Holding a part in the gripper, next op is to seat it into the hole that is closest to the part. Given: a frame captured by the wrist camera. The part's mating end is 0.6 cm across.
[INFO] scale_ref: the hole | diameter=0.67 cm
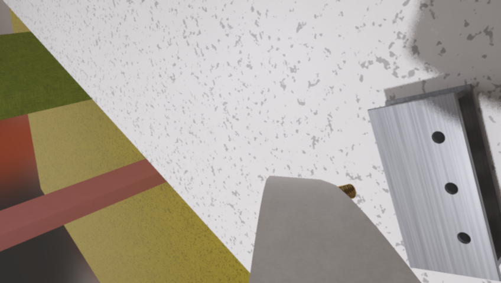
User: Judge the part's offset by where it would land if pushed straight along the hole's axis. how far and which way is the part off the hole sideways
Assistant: 1.5 mm left

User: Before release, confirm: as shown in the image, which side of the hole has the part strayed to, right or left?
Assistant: Left

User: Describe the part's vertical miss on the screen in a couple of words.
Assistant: Too far up

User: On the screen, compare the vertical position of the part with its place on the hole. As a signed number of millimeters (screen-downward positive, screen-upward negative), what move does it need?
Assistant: +1.1 mm

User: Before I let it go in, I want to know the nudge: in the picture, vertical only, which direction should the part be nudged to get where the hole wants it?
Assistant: Down
